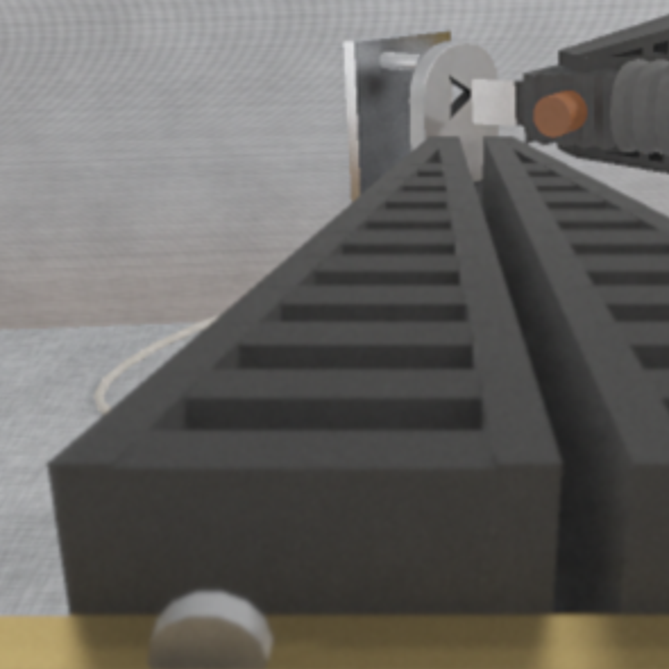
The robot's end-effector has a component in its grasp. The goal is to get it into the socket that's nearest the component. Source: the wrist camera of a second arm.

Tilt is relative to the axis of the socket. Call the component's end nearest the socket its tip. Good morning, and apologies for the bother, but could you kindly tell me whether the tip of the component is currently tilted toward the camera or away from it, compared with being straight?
Toward
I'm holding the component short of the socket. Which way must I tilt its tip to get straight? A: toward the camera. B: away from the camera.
B
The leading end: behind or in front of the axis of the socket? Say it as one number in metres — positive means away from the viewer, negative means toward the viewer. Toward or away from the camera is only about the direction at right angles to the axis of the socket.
-0.0046
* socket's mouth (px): x=458, y=96
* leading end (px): x=478, y=99
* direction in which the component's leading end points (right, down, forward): [-0.80, -0.08, 0.59]
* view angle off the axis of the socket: 48 degrees
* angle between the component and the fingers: 49 degrees
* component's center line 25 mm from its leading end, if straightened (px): x=547, y=108
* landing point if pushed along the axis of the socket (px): x=448, y=95
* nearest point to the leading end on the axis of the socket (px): x=489, y=100
